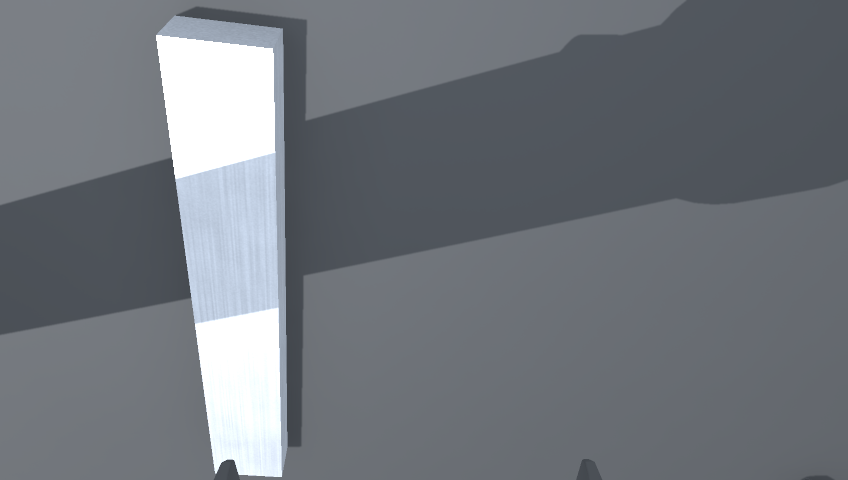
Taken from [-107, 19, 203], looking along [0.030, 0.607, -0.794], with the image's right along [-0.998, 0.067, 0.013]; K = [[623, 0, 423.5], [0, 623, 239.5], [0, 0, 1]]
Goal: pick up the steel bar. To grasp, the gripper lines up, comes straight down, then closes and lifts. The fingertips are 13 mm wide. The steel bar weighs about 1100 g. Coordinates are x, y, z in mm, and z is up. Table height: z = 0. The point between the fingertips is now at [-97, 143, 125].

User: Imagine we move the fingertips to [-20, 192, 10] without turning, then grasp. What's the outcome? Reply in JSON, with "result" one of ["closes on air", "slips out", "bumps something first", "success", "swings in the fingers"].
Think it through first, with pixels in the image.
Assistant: Open fingertips: [148, 301] and [328, 301]
Their height above the table: 10 mm
Way in: clear.
The fingers overlap it by 8 mm from their tips.
Width at the pads: 35 mm
Once gripped, the pads press on it about 5° from head-on.
Weight: about 1100 g
Center of mass: [241, 302], 2 mm horizontally from the middle of where it's gripped
The pads can hold that.
Answer: {"result": "success"}

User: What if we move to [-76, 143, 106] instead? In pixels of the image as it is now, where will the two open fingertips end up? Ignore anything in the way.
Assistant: [173, 406] and [479, 406]

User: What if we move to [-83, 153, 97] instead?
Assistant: [219, 404] and [501, 404]
